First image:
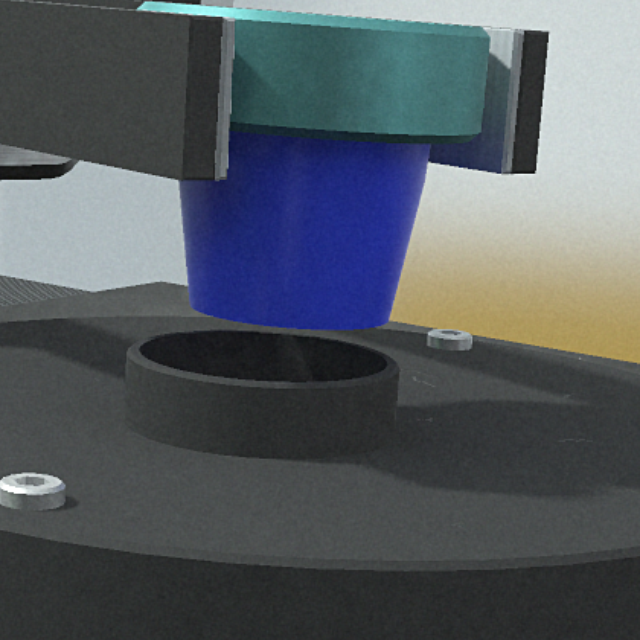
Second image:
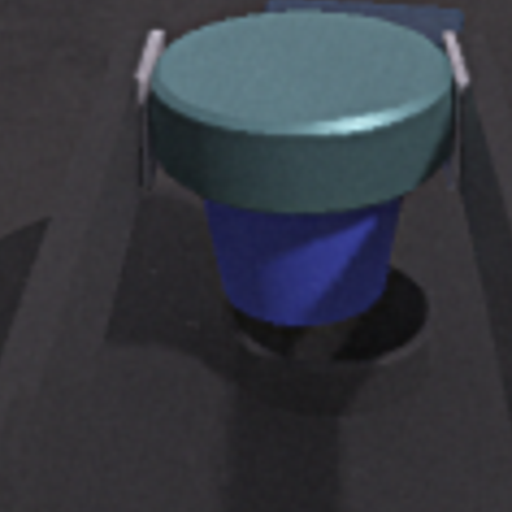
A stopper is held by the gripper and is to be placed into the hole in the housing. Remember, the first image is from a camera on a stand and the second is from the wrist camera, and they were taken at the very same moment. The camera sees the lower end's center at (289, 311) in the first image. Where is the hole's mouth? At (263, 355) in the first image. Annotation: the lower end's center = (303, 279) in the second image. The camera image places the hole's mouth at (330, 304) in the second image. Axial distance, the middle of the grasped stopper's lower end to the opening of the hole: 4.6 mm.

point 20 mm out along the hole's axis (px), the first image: (274, 176)
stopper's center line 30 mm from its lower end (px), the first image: (311, 40)
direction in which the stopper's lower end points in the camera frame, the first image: [-0.07, 0.97, 0.23]
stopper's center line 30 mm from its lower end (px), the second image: (301, 81)
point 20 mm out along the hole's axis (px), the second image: (333, 180)
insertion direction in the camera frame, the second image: [0.00, 0.92, 0.40]
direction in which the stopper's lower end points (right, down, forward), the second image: [0.02, 0.92, 0.40]
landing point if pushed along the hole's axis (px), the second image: (303, 306)
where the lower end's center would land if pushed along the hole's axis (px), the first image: (286, 351)
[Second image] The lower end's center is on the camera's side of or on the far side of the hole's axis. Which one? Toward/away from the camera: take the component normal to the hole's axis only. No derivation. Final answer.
camera's side
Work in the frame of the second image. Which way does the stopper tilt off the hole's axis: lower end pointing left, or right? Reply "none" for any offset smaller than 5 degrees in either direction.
none
